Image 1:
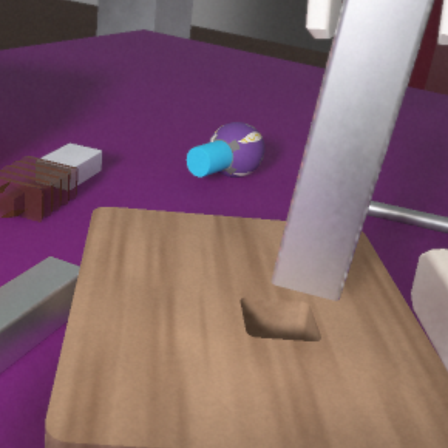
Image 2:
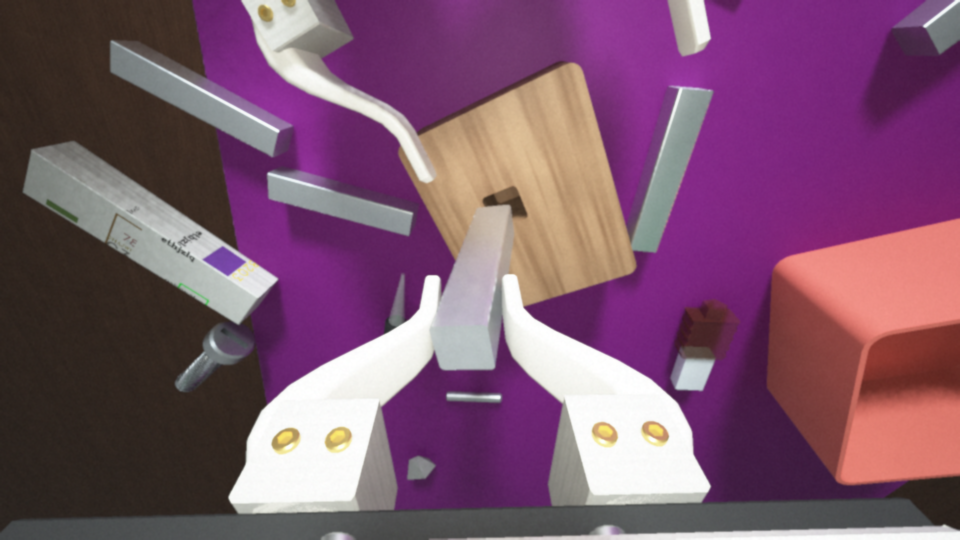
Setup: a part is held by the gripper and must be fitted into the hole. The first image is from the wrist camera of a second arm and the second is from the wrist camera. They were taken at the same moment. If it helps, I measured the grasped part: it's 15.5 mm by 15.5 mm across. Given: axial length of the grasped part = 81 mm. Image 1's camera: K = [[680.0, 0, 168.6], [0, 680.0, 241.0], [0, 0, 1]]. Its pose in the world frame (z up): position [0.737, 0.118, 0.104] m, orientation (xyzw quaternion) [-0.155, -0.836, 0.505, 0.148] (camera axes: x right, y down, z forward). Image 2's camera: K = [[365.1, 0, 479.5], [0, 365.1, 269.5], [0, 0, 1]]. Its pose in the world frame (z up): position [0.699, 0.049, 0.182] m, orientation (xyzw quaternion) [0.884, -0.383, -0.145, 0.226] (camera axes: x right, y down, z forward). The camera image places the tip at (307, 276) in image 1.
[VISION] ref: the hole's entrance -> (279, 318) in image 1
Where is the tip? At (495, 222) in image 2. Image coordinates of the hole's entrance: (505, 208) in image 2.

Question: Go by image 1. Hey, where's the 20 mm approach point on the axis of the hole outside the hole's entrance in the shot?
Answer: (294, 243)
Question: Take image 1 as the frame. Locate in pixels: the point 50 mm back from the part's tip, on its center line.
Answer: (369, 59)
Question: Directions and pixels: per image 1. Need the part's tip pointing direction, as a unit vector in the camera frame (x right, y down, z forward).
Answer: [-0.15, 0.88, 0.45]
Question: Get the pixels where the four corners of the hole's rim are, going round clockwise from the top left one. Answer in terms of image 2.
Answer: (480, 198), (515, 184), (529, 217), (495, 230)
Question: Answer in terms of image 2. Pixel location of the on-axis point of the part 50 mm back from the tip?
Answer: (479, 284)
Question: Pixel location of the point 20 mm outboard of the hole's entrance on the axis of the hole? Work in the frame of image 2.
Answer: (503, 225)
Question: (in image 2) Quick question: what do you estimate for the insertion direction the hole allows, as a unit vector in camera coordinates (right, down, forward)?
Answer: [0.08, -0.51, 0.86]
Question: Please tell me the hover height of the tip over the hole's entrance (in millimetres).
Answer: 11.4 mm
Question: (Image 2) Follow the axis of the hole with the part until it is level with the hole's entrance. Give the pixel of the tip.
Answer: (496, 212)
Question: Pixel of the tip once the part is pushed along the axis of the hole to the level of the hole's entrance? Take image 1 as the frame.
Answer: (298, 318)
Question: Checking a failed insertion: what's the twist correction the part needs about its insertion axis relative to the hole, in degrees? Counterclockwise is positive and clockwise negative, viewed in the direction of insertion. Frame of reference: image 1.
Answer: 15°
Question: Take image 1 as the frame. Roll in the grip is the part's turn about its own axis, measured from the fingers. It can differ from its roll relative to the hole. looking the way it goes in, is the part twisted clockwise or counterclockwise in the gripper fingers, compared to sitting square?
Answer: counterclockwise
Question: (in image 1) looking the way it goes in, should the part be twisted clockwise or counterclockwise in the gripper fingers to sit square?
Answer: clockwise
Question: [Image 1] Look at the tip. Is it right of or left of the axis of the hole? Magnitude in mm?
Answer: right, 4.3 mm
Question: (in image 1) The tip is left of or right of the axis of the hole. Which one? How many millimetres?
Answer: right, 4.3 mm
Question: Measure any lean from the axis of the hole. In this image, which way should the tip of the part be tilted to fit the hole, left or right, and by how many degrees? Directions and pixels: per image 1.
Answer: Right, 4 degrees
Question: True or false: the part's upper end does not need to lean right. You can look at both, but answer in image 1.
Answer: true
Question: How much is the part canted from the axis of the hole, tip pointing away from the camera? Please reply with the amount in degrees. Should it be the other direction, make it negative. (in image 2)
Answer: -1
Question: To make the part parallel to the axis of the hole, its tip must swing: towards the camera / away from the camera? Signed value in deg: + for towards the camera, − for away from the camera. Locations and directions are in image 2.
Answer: -1
